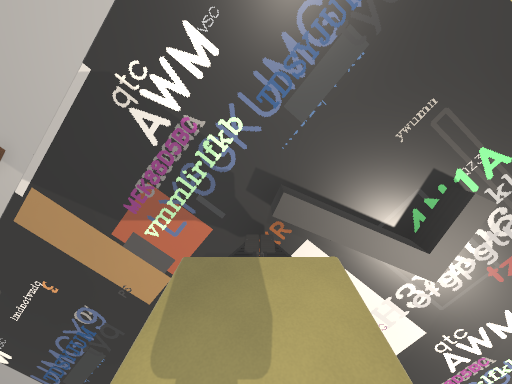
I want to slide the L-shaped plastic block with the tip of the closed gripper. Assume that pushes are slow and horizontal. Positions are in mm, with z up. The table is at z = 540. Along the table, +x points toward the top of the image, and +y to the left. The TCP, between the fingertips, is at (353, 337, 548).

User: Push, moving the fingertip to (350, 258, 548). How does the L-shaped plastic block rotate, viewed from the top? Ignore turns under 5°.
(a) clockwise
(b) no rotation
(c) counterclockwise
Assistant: b
